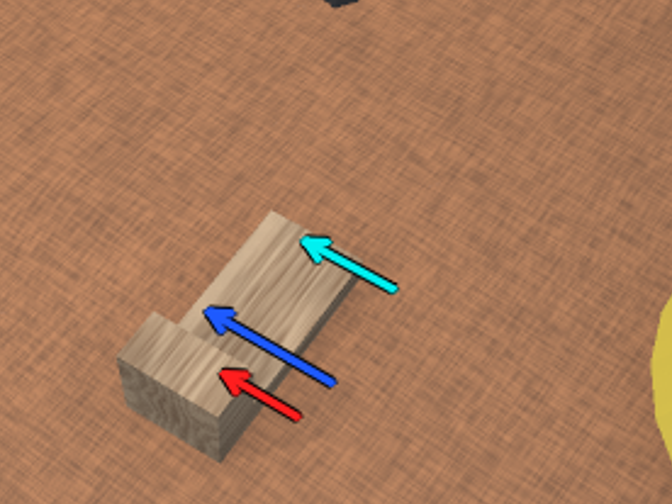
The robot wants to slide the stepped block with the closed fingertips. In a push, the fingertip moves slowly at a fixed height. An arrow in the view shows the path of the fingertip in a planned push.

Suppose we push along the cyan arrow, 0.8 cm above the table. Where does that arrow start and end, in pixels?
From (393, 289) to (305, 241)

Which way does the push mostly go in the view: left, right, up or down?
left

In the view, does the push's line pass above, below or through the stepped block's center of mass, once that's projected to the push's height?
Above it

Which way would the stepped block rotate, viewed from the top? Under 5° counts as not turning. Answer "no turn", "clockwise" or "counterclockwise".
counterclockwise
